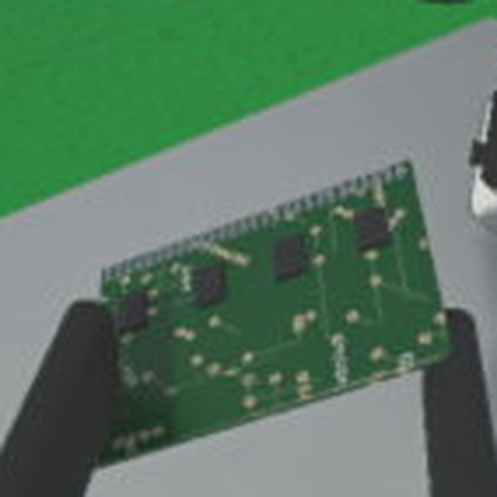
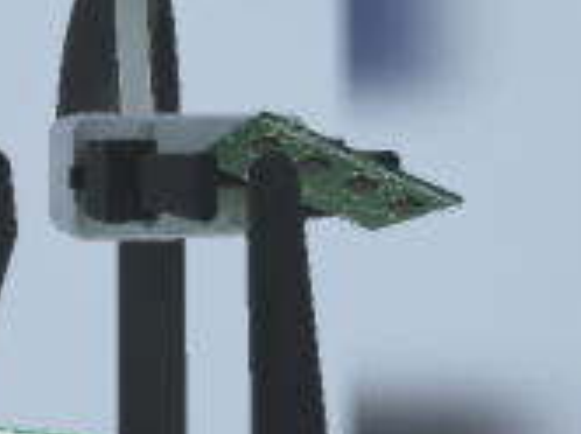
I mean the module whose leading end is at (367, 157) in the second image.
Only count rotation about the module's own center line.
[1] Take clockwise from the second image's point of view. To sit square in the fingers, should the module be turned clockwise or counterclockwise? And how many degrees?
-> 21° counterclockwise
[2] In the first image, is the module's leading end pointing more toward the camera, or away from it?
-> Away
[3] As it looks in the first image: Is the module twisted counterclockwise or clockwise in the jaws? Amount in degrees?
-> 21° counterclockwise
